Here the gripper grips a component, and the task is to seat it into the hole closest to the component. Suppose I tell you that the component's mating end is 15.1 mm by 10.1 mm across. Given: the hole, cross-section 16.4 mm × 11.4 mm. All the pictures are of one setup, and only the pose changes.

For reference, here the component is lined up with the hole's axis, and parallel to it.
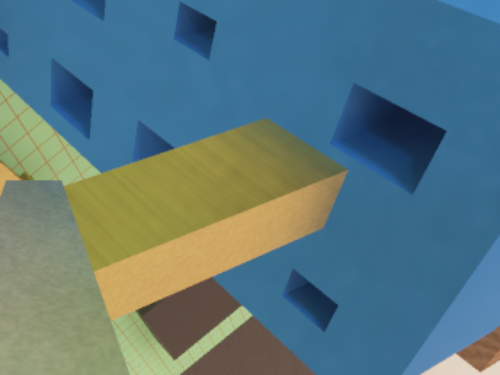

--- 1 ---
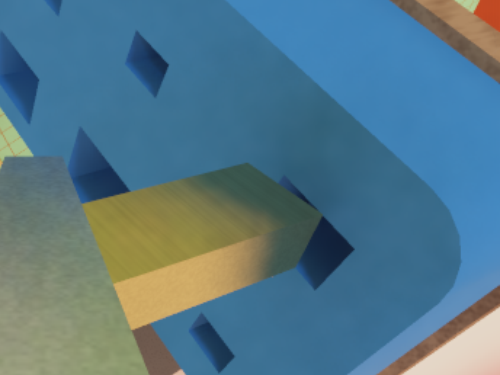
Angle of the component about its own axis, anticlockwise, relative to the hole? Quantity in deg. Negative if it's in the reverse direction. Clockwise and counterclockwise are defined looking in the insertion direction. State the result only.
13
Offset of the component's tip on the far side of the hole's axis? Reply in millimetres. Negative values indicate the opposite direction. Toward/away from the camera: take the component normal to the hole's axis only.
-3
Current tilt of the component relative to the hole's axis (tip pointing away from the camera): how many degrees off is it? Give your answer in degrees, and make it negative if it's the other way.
4
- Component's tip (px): [271, 214]
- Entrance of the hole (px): [299, 233]
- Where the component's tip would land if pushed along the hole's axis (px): [300, 203]

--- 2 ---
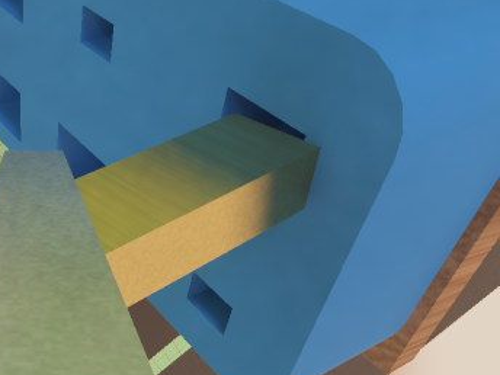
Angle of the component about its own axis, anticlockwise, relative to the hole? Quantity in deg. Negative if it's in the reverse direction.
7
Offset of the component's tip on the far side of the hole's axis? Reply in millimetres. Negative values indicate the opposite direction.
-3
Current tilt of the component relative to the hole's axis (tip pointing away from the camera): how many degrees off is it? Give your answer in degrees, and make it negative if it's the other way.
6
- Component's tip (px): [269, 159]
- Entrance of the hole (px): [255, 142]
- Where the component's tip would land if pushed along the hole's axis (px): [275, 157]

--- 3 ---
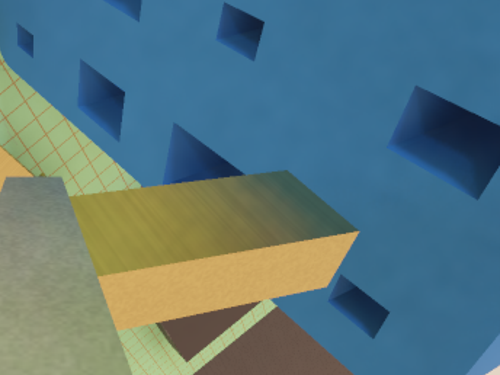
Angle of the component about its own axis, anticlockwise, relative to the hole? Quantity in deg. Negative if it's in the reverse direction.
0
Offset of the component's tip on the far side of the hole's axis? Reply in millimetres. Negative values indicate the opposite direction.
6
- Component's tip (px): [306, 227]
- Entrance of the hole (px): [446, 141]
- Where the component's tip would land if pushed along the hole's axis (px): [424, 176]
